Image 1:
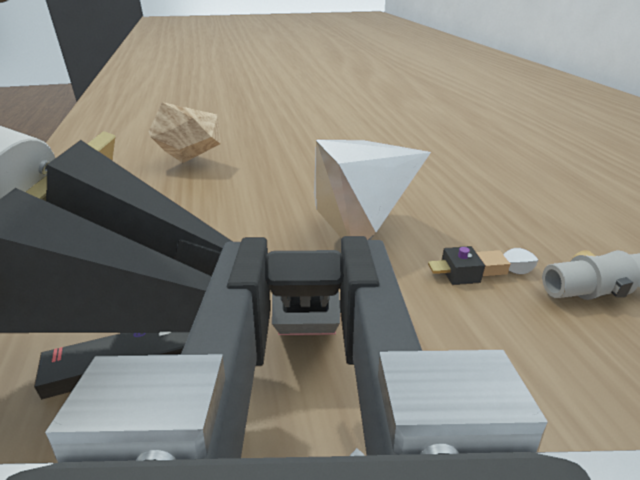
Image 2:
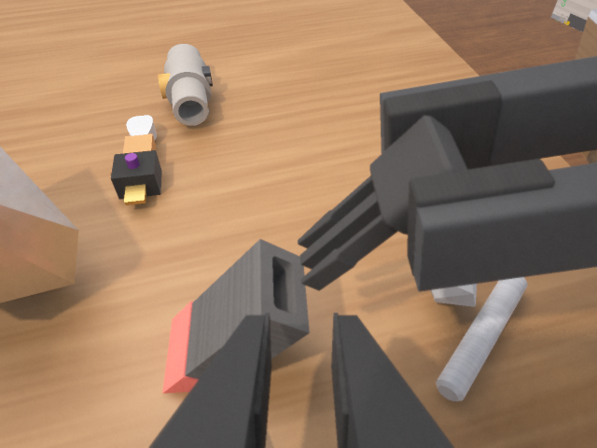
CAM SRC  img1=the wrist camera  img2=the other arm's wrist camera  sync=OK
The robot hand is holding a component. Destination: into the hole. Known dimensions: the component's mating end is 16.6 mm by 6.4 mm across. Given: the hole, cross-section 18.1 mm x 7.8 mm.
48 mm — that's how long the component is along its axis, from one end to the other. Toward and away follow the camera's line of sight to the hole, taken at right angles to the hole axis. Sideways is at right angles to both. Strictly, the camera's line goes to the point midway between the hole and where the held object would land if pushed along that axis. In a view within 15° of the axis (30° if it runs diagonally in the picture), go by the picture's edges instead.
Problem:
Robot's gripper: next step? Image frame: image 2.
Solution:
It's lined up and straight, so slide it straight in.
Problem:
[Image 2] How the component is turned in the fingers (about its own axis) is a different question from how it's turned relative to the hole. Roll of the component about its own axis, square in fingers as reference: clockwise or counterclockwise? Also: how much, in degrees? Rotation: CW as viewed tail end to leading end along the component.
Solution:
0°
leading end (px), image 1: (305,298)
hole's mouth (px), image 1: (305,302)
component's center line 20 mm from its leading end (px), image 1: (305,287)
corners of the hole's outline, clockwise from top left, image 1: (282,293), (328,292), (329,312), (282,313)
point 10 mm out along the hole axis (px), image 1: (305,298)
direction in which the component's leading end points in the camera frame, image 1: [-0.03, 0.30, 0.95]
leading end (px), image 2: (308,264)
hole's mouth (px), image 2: (284,284)
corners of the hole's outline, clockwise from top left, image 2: (272,254), (293,263), (296,315), (273,307)
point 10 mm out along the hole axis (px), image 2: (306,266)
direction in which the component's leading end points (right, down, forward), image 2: [-0.62, 0.55, 0.56]
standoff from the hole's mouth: 1.09 cm
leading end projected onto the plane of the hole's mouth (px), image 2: (284,284)
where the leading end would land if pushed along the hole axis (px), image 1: (305,302)
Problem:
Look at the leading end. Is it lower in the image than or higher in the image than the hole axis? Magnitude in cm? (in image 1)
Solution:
0.00 cm
